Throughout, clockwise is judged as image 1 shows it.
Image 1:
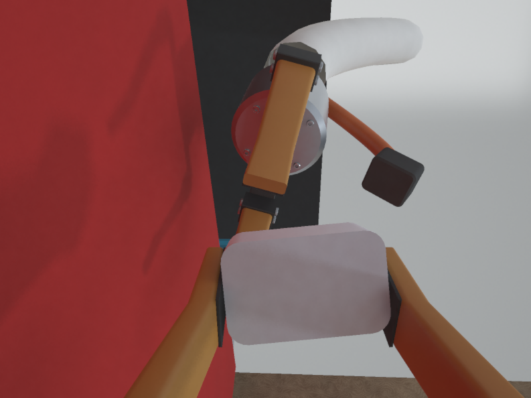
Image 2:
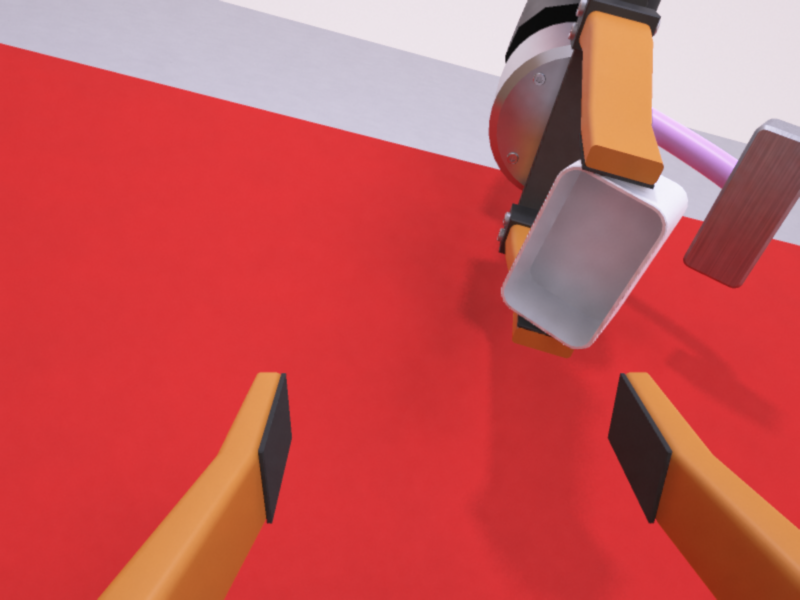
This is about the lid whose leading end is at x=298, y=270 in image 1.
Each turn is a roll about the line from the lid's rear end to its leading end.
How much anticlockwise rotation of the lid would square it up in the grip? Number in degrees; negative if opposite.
-5
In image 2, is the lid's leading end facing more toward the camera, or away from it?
Toward
